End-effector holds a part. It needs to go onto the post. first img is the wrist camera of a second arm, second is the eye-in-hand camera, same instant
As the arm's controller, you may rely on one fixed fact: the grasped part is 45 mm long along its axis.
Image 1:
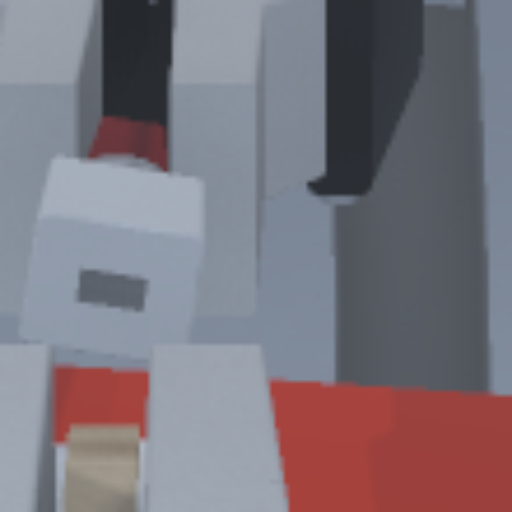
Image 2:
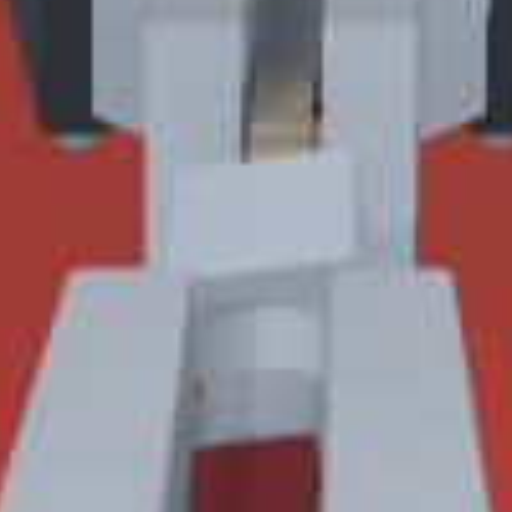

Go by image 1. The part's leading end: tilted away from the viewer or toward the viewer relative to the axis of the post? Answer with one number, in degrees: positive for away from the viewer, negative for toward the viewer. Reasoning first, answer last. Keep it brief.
Leading end at x=111, y=290
30 mm back along its center line: x=125, y=178
If it were straight, that would be at x=122, y=122
The difference has a component of 52.6 px away from the viewer
At about 8.71 px/mm, that's 52.6 / 8.71 = 6.0 mm
Its tail end leans asin(6.0 / 30) = 12° that way, so its leading end points toward the viewer
Final answer: -12
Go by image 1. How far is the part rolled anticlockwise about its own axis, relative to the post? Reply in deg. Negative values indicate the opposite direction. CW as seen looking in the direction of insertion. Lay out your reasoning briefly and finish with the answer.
Across its leading end, its midline runs from x=27, y=276 to x=196, y=303
Matched to the post, that would run from x=26, y=289 to x=197, y=290
So it's rolled about 9° anticlockwise
Final answer: 9
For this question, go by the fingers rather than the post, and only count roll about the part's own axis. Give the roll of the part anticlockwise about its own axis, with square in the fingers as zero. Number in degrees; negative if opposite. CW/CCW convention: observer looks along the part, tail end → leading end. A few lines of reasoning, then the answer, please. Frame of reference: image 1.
Across its leading end, its midline runs from x=27, y=276 to x=196, y=303
Square in the fingers, that would run from x=26, y=289 to x=197, y=290
So it's rolled about 9° anticlockwise
Final answer: 9
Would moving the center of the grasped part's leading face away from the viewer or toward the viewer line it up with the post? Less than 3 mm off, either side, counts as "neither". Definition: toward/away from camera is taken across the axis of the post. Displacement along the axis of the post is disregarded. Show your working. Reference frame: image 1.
Image 1: leading end at x=111, y=290, post at x=104, y=439
Image 2: leading end at x=274, y=221, post at x=279, y=164
Let g be the gap along the axis, d the offset away from image 1's camera, and s the offset to the right in image 1
s ≈ -0.1 mm
In image 1 it looks 12.3 mm out along the axis: 0.6 g - 0.8 d = 12.3
In image 2 it looks 4.5 mm out along the axis: 0.35 g + 0.93 d + 0.11 s = 4.5
Solving: g = 18.0 mm, d = -1.9 mm
Final answer: neither
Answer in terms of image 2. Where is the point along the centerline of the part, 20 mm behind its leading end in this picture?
x=263, y=380
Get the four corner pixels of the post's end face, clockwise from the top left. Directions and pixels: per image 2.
x=249, y=150, x=311, y=150, x=310, y=178, x=248, y=178
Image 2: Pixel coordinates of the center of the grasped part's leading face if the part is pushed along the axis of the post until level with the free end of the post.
x=280, y=144
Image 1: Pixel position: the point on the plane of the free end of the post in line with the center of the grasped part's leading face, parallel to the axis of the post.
x=104, y=419
